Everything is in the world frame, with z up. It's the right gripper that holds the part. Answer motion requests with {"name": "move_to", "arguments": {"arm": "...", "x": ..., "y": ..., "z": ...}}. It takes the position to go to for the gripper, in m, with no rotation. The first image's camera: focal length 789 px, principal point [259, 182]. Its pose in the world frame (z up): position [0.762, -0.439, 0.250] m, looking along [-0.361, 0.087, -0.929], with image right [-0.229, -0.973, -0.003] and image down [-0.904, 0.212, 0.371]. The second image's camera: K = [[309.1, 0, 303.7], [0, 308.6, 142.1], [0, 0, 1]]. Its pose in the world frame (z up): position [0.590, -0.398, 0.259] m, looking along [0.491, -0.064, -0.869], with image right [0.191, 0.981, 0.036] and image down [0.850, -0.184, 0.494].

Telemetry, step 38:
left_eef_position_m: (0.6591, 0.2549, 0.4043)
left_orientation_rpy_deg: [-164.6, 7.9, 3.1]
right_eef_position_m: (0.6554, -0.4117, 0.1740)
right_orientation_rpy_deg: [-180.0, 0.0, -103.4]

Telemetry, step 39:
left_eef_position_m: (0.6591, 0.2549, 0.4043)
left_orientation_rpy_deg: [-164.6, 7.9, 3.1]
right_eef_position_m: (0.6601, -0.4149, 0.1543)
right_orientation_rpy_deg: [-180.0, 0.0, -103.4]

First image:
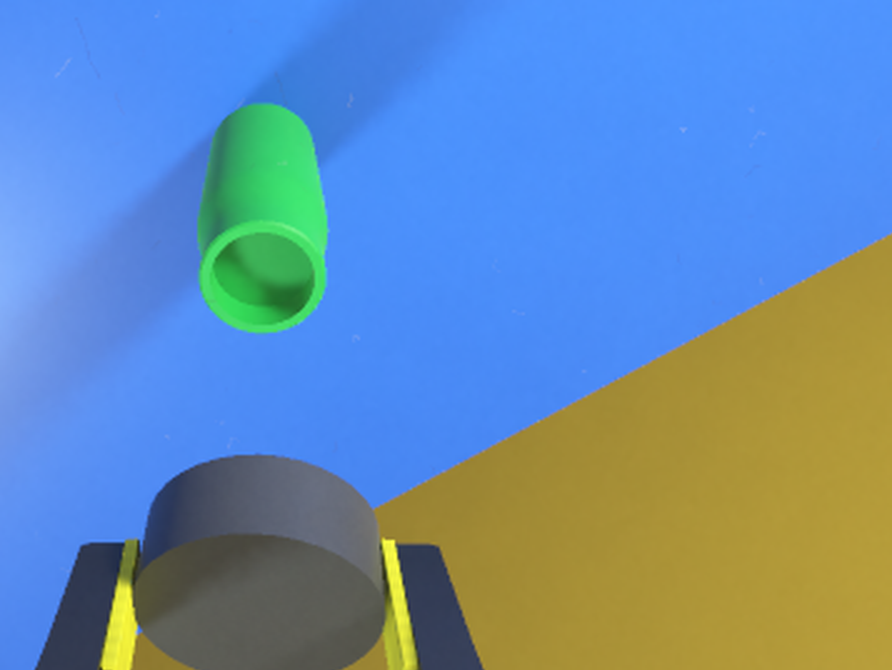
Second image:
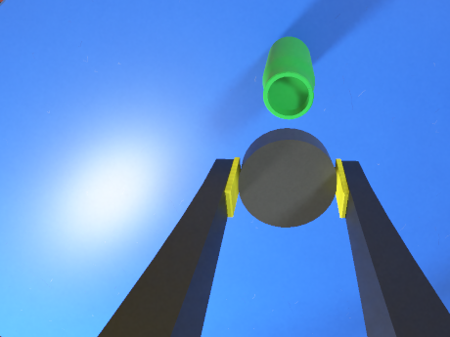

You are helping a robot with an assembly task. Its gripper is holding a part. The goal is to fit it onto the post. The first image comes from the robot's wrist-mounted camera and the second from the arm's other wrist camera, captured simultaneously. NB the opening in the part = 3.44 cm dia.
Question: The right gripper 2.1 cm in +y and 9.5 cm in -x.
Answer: {"name": "move_to", "arguments": {"arm": "right", "x": 0.5651, "y": -0.3939, "z": 0.1543}}
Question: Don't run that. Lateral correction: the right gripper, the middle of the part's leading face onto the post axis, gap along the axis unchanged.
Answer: {"name": "move_to", "arguments": {"arm": "right", "x": 0.6601, "y": -0.4149, "z": 0.1543}}
